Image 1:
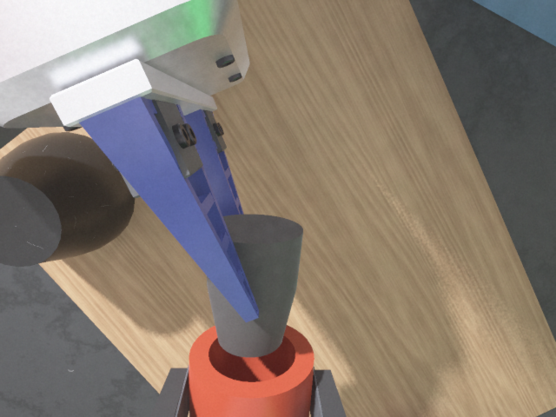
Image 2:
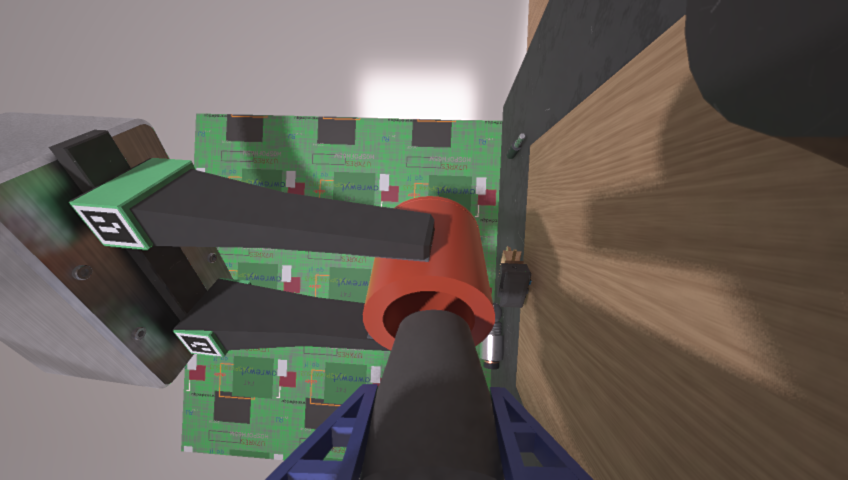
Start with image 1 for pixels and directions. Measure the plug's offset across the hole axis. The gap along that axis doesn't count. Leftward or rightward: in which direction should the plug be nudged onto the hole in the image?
Rightward
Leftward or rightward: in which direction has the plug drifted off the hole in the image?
Leftward
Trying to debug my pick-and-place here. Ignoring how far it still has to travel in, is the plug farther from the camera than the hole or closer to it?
Farther
